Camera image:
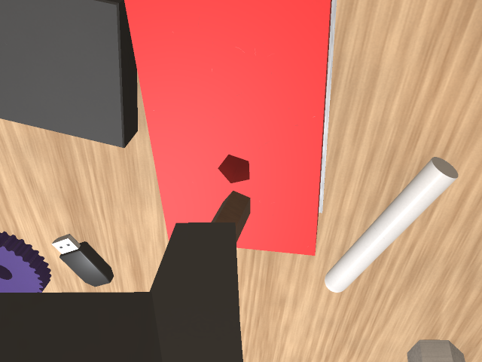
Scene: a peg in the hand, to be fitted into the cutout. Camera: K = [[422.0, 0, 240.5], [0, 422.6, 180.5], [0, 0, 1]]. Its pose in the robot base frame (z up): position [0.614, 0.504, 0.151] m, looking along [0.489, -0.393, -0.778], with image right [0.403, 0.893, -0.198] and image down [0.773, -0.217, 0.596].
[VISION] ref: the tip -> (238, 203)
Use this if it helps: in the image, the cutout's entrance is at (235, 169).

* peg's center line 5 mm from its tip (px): (234, 211)
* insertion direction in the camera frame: [0.20, -0.54, 0.82]
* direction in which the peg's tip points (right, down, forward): [0.27, -0.48, 0.84]
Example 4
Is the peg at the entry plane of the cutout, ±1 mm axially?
no
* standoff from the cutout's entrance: 4 mm
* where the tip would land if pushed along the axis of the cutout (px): (240, 198)
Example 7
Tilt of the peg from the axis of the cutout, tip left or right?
right
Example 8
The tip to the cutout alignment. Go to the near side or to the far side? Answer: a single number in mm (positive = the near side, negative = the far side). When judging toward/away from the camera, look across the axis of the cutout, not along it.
+11
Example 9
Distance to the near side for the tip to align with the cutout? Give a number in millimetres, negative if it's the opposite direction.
+11
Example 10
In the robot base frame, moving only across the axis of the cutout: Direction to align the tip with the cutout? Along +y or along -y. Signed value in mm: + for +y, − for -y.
+3
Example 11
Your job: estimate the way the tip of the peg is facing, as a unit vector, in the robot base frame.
[0.15, 0.02, -0.99]
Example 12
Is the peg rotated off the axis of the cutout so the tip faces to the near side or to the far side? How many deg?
1.9° to the far side
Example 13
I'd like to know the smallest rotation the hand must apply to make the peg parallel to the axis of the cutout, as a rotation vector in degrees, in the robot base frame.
[-2, 5, 0]
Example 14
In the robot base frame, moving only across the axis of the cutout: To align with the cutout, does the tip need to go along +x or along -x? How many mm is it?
12 mm -x
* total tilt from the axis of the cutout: 5.3°
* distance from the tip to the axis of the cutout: 12 mm
